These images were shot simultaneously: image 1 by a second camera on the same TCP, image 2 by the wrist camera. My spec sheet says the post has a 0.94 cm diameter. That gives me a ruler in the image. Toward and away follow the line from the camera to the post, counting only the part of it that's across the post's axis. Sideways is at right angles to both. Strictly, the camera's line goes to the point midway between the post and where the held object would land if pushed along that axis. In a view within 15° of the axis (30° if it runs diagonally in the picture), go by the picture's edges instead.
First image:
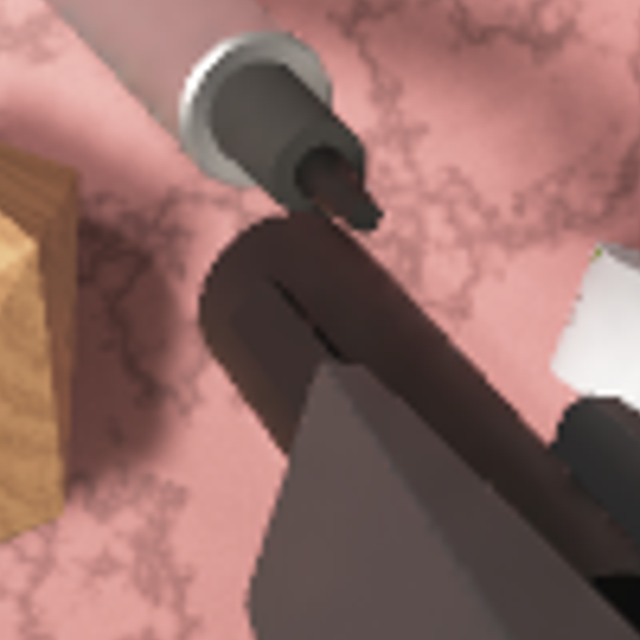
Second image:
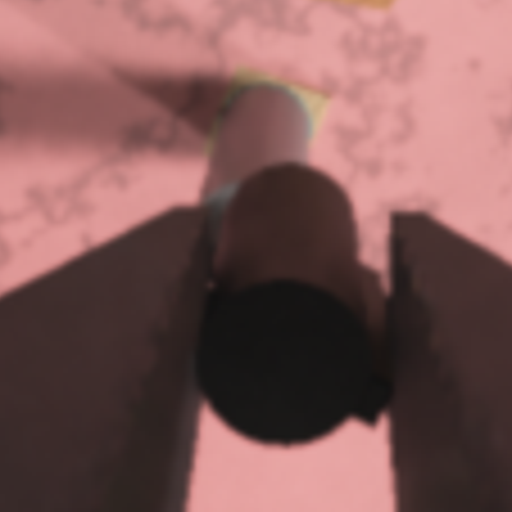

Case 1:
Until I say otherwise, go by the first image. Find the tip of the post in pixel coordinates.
(365, 217)
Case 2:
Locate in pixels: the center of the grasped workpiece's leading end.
(284, 298)
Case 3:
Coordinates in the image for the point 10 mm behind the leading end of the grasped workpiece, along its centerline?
(331, 354)
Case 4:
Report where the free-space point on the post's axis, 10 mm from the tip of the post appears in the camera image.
(417, 269)
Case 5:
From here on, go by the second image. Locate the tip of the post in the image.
(240, 288)
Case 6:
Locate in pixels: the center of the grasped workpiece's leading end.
(290, 227)
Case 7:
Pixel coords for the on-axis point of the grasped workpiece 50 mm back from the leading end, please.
(283, 353)
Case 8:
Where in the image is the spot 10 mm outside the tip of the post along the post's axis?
(236, 312)
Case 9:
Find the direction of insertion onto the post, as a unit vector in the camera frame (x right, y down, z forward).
[0.03, -0.18, 0.98]
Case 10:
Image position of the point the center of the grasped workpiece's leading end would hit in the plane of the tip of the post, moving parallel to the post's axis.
(290, 226)
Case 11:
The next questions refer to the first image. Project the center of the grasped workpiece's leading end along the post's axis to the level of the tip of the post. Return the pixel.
(282, 295)
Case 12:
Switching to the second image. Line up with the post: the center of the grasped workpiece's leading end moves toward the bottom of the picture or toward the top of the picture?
Down
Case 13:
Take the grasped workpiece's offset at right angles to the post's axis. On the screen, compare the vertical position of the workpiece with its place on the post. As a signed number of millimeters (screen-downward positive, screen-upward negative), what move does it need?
+7.0 mm
